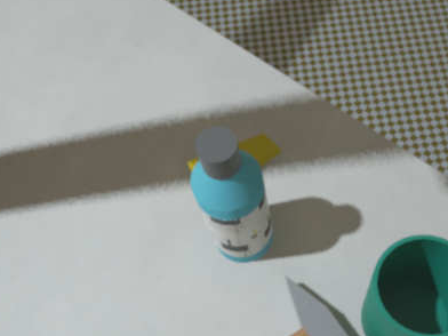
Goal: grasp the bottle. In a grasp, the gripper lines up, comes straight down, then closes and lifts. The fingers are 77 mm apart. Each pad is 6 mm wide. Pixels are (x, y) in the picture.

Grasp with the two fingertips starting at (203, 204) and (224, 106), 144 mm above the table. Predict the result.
It's held firmly, and lifts cleanly.
